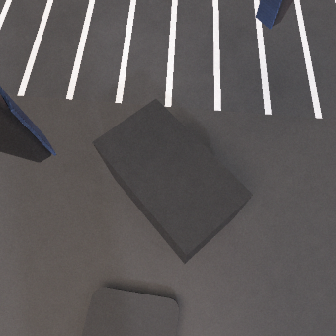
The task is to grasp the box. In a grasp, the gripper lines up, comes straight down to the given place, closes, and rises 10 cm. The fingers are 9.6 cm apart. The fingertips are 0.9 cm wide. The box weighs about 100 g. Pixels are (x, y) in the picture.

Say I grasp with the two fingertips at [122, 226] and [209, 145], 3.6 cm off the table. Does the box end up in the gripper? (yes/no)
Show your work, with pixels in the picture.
Way in: clear.
The fingers overlap it by 3.8 cm from their tips.
Width at the pads: 5.7 cm
Once gripped, the pads press on it about 5° from head-on.
Weight: about 100 g
Center of mass: [171, 185], 0.3 cm horizontally from the middle of where it's gripped
The pads can hold that.
Answer: yes
